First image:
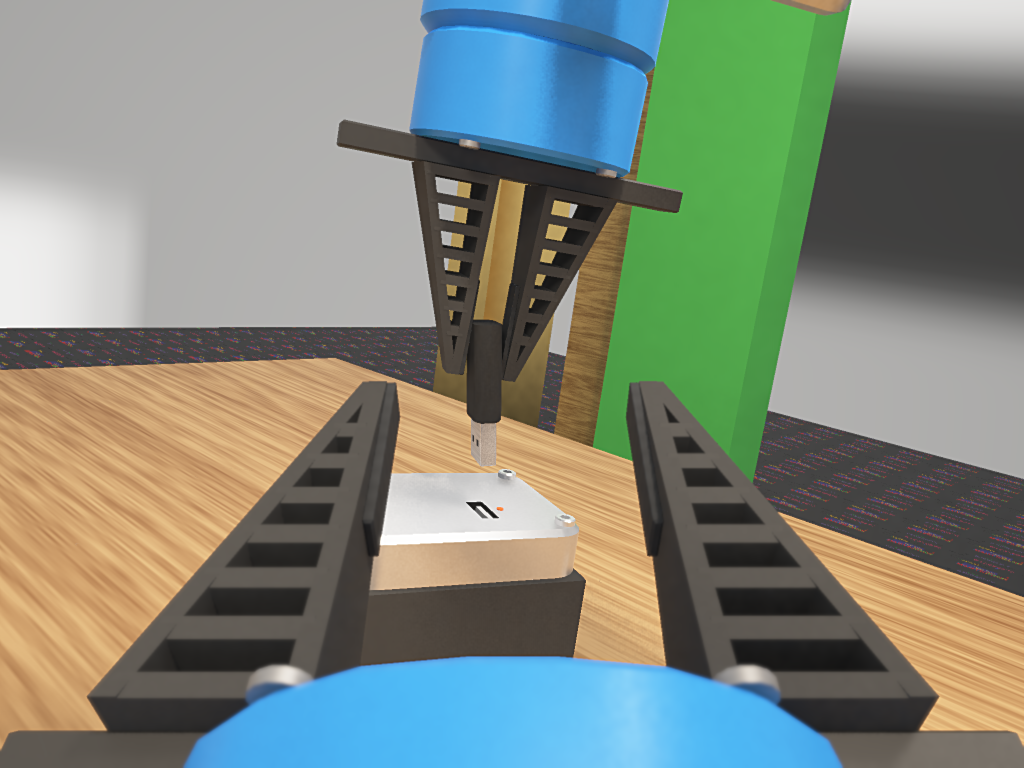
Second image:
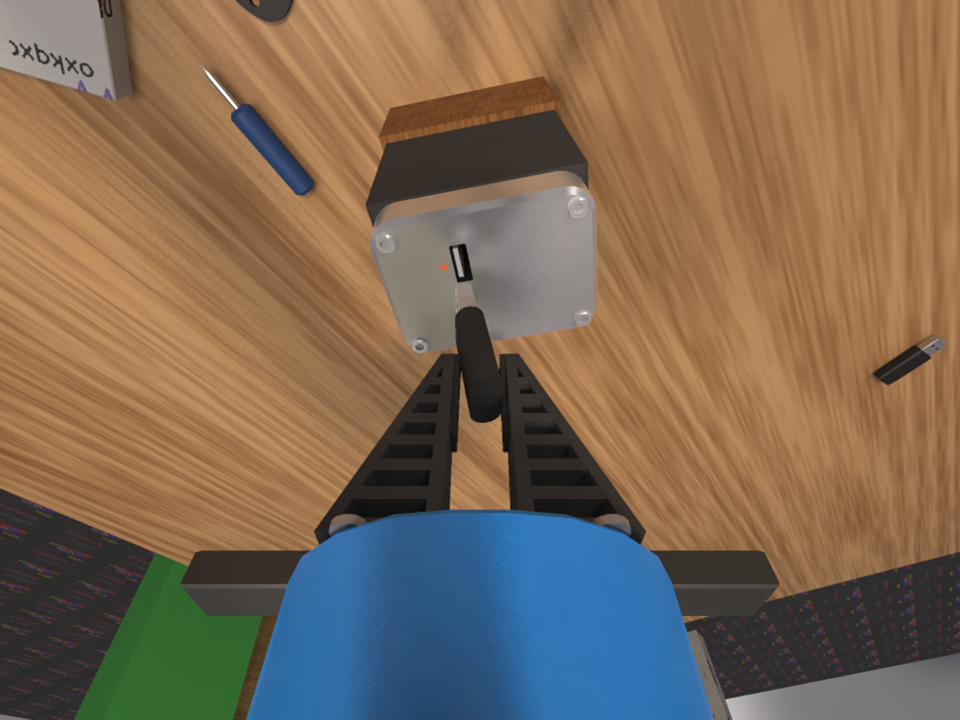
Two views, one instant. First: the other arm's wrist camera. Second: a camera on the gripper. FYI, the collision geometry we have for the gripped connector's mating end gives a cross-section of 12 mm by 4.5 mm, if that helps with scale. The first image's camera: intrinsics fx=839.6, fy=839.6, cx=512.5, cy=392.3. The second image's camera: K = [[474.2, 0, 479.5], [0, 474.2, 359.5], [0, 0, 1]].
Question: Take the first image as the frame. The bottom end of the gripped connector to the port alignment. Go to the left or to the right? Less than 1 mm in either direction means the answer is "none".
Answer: right
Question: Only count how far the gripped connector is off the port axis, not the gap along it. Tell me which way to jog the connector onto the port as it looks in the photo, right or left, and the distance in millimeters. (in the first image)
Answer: Right, 2 millimeters
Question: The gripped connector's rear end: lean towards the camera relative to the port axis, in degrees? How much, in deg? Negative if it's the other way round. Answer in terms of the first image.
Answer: -0.7
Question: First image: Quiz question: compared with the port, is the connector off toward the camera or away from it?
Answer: Away from it
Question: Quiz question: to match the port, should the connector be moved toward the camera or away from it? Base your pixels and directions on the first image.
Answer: Toward it
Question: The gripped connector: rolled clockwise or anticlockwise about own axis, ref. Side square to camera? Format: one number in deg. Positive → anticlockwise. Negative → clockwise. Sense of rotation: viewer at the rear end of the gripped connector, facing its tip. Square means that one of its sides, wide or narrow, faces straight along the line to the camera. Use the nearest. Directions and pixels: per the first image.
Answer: +13.0
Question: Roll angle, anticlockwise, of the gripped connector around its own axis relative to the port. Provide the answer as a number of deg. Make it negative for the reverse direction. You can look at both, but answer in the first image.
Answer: -10.0
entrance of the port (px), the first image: (482, 509)
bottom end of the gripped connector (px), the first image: (483, 460)
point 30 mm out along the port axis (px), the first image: (496, 403)
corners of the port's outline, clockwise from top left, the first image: (465, 501), (481, 501), (499, 518), (482, 518)
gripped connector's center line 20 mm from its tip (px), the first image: (483, 388)
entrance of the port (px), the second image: (461, 263)
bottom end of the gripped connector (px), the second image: (463, 301)
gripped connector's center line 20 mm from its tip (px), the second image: (473, 348)
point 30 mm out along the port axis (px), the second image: (462, 324)
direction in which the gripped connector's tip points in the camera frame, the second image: [-0.16, -0.68, 0.72]
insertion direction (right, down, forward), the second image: [-0.04, -0.66, 0.75]
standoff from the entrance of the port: 13 mm
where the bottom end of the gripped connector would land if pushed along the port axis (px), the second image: (462, 278)
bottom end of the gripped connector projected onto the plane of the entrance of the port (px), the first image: (477, 503)
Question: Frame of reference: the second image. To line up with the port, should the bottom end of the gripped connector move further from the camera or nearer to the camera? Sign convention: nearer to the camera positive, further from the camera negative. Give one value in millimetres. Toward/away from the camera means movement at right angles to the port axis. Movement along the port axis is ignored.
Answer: +5
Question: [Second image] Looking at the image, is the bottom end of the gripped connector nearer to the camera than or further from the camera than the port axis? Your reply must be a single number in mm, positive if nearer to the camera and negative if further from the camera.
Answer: -5
